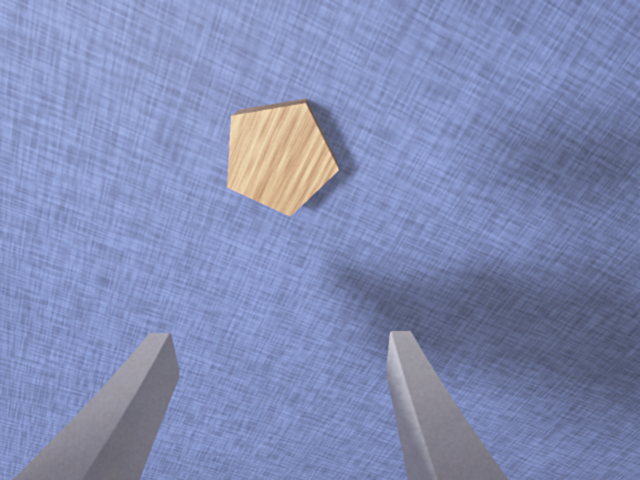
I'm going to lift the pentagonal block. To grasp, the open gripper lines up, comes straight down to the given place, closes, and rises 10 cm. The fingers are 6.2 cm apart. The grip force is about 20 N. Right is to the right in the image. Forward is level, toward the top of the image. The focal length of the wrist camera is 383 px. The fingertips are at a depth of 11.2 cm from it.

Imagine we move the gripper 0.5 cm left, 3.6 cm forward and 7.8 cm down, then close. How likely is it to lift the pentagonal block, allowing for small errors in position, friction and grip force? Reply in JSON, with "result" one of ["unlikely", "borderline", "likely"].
{"result": "borderline"}

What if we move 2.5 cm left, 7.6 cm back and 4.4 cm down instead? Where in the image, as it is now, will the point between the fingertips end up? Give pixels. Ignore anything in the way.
(245, 411)

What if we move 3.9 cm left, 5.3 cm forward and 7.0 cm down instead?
(191, 126)
